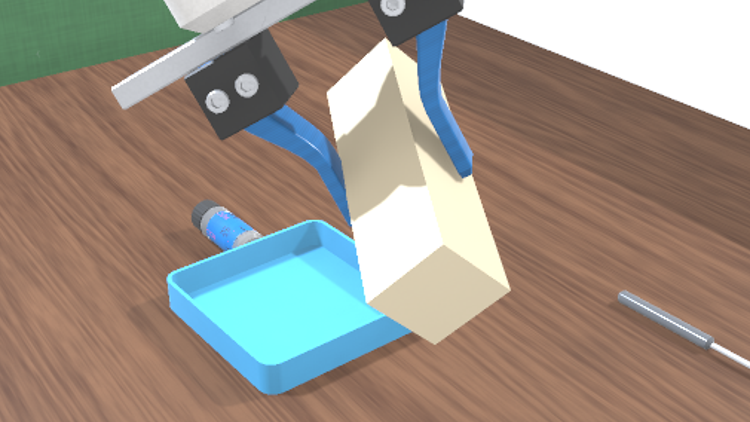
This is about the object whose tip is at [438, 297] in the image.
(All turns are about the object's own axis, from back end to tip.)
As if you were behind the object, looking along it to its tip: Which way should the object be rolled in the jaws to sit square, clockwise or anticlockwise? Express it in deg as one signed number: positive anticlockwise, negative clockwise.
16
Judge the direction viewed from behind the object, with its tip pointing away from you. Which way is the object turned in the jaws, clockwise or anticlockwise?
clockwise
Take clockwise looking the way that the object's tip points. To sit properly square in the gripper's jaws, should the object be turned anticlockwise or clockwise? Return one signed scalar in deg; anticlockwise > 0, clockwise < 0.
16
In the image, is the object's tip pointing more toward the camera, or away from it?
toward
